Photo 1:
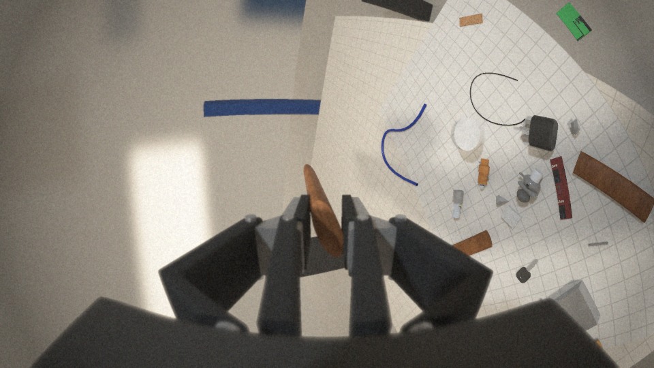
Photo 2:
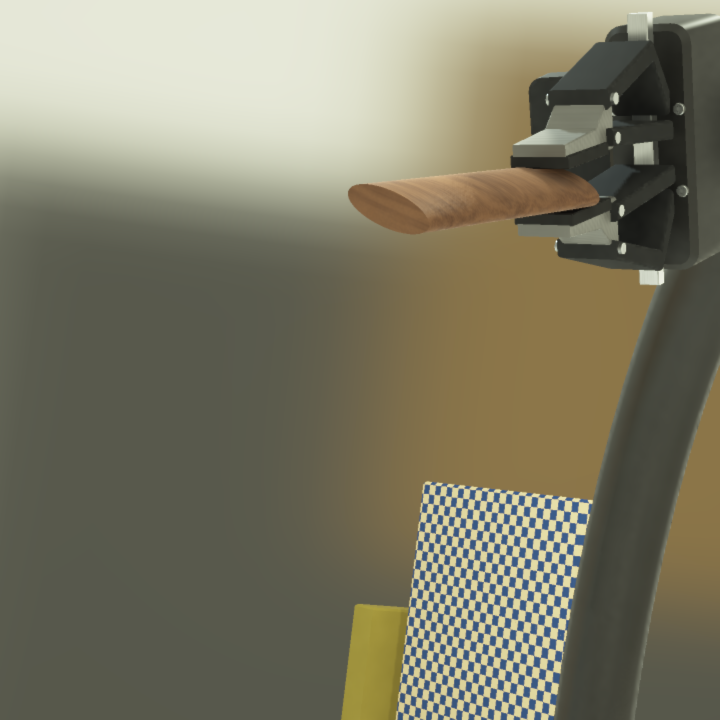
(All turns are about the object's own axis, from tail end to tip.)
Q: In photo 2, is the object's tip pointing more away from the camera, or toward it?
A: Toward
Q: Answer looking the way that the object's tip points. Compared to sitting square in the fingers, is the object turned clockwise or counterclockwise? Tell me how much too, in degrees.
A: 20° counterclockwise
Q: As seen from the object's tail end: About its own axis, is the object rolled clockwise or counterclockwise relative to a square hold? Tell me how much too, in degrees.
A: 20° counterclockwise
